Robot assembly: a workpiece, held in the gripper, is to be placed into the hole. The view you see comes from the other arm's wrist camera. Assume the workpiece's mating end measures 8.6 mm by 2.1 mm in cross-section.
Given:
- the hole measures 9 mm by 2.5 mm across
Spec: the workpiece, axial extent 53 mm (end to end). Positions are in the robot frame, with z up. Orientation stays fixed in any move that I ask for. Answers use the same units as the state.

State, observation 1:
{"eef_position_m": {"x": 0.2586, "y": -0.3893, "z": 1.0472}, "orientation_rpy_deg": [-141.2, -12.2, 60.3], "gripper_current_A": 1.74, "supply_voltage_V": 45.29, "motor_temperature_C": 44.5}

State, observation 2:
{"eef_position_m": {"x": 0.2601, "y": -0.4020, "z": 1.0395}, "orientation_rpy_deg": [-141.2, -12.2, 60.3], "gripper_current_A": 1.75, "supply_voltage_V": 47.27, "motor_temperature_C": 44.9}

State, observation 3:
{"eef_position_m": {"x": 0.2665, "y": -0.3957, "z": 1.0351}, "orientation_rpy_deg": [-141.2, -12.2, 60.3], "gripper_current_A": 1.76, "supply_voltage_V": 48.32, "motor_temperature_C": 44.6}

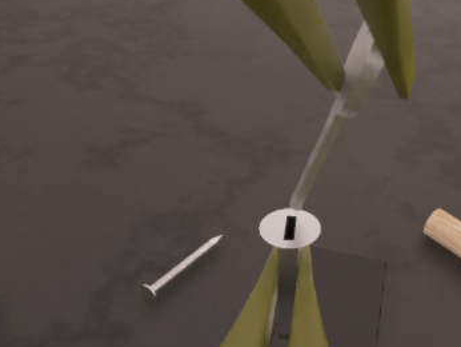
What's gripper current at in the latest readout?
1.76 A
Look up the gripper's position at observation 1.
{"x": 0.2586, "y": -0.3893, "z": 1.0472}
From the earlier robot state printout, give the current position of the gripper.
{"x": 0.2665, "y": -0.3957, "z": 1.0351}
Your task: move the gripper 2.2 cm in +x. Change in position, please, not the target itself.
{"x": 0.0220, "y": 0.0000, "z": 0.0000}
